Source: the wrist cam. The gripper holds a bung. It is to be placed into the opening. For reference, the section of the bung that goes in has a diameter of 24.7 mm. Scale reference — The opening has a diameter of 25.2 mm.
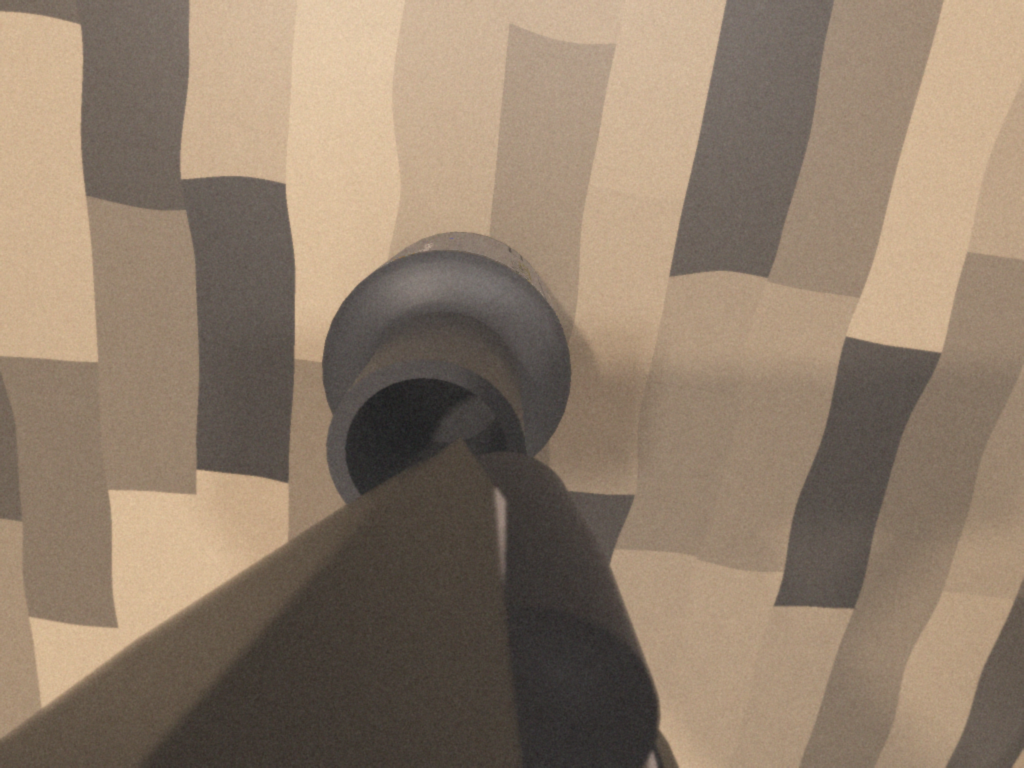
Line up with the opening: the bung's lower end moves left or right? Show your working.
Leading end at (502, 515), opening at (426, 455)
Gap along the axis ≈ 12.4 mm
Pushed straight in, it lands at (501, 476)
Its miss has a component of 77.1 px right
Scale that way ≈ 6.41 px/mm
Offset = 77.1 / 6.41 = 12.0 mm
So: left
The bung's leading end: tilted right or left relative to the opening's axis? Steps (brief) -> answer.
Leading end at (502, 515)
20 mm back along its center line: (507, 610)
If it were straight, that would be at (502, 604)
The difference has a component of 5.3 px right
At about 9.03 px/mm, that's 5.3 / 9.03 = 0.6 mm
Its tail end leans asin(0.6 / 20) = 2° that way, so its leading end points left
So: left
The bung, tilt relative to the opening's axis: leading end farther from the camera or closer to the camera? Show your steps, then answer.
If it were straight, the bung would be seen about 29° from end-on
It's seen about 31° from end-on
Its tail end leans 31 - 29 = 2° farther from the camera, so its leading end points closer to the camera
So: closer
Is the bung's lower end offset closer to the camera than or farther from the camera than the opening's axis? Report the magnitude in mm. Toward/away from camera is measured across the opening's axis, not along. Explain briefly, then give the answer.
Leading end at (502, 515), opening at (426, 455)
Gap along the axis ≈ 12.4 mm
Pushed straight in, it lands at (501, 476)
Its miss has a component of 12.7 px farther from the camera
Scale that way ≈ 5.86 px/mm
Offset = 12.7 / 5.86 = 2.2 mm
So: farther, 2.2 mm
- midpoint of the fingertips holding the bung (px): (511, 627)
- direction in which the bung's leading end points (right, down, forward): [-0.04, -0.34, 0.94]
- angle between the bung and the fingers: 5 deg
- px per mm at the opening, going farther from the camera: 5.9
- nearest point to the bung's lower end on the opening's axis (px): (417, 491)
